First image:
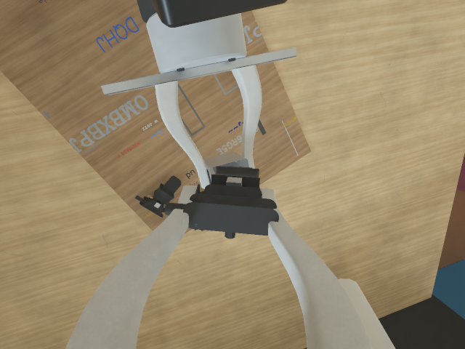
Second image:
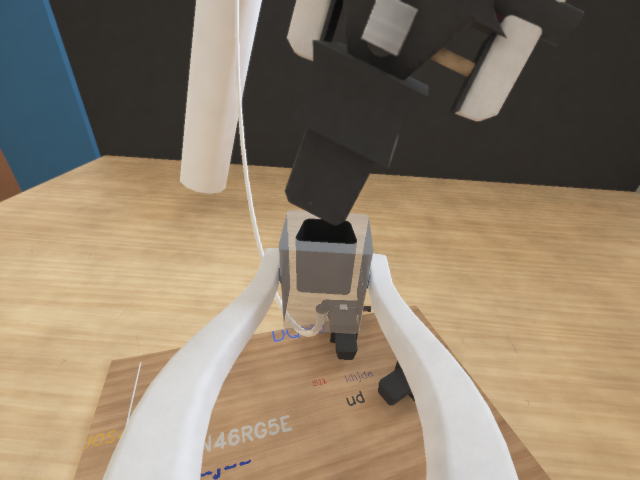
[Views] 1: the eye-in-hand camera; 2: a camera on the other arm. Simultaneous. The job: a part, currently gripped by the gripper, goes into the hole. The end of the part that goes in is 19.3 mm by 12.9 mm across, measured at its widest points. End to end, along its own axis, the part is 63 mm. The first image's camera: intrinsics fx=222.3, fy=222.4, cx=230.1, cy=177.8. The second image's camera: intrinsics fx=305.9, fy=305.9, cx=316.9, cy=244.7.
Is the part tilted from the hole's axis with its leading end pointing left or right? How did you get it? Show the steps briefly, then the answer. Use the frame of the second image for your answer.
Leading end at (316, 206)
30 mm back along its center line: (359, 107)
If it were straight, that would be at (320, 98)
The difference has a component of 40.4 px right
At about 4.11 px/mm, that's 40.4 / 4.11 = 9.8 mm
Its rear end leans asin(9.8 / 30) = 19° that way, so its leading end points left
Answer: left
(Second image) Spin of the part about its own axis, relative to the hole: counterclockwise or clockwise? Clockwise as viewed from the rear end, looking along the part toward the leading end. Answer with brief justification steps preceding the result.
Across its leading end, its midline runs from (293, 194) to (340, 218)
Matched to the hole, that would run from (291, 197) to (340, 214)
So it's rolled about 15° clockwise
Answer: clockwise
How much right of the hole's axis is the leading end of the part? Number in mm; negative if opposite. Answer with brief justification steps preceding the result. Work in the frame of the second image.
Leading end at (316, 206), hole at (326, 230)
Gap along the axis ≈ 12.1 mm
Pushed straight in, it lands at (315, 238)
Its miss has a component of 10.8 px left
Scale that way ≈ 3.01 px/mm
Offset = 10.8 / 3.01 = 3.6 mm
Answer: -3.6
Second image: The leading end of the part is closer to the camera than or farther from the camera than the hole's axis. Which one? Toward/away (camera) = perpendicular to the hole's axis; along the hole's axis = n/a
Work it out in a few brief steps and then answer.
The second image: leading end at (316, 206), hole at (326, 230)
The first image: leading end at (239, 174), hole at (231, 177)
Let g be the gap along the axis, d the offset away from the second image's camera, and s the offset to the right in the second image
s ≈ -3.6 mm
In the second image it looks 7.2 mm out along the axis: 0.82 g + 0.58 d + 0.01 s = 7.2
In the first image it looks 1.7 mm out along the axis: 0.34 g + 0.84 d - 0.43 s = 1.7
Solving: g = 12.2 mm, d = -4.8 mm
Answer: closer
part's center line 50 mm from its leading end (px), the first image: (232, 206)
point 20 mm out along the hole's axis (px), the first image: (238, 185)
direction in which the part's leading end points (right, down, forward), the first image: [0.10, -0.33, 0.94]
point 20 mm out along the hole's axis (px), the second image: (330, 175)
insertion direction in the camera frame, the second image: [-0.03, 0.79, 0.62]
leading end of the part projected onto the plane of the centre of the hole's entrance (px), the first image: (234, 170)
